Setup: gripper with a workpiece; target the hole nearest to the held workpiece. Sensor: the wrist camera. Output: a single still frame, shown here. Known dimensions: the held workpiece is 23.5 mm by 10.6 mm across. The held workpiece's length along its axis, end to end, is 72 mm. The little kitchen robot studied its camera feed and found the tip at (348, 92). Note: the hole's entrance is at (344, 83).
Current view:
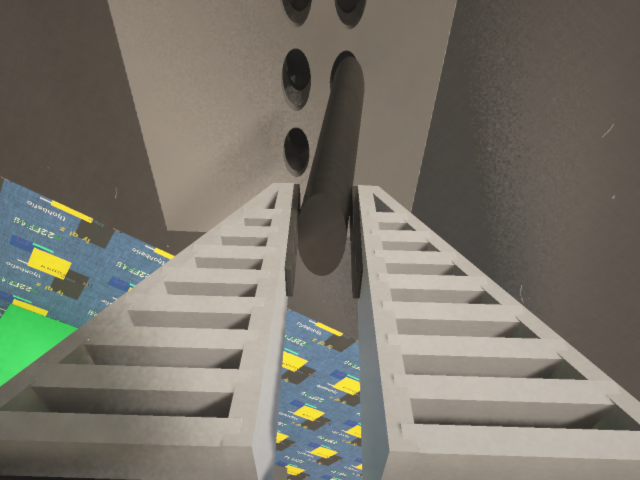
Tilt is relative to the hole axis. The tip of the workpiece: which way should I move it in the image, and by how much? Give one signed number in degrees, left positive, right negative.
5.8°
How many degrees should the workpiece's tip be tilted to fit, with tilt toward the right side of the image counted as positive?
-5.8°
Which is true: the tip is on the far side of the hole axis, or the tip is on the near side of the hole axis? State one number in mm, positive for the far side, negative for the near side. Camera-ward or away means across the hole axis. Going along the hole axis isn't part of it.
-5.7
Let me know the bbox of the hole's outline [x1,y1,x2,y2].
[329, 51, 359, 112]
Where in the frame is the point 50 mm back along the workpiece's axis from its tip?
(332, 178)
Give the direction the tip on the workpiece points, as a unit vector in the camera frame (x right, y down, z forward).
[0.12, -0.67, 0.73]
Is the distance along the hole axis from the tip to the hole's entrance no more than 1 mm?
No
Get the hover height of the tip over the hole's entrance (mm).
20.9 mm
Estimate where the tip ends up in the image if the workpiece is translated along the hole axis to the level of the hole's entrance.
(346, 67)
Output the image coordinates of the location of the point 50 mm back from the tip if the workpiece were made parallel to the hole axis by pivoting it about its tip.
(352, 179)
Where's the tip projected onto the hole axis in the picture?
(345, 108)
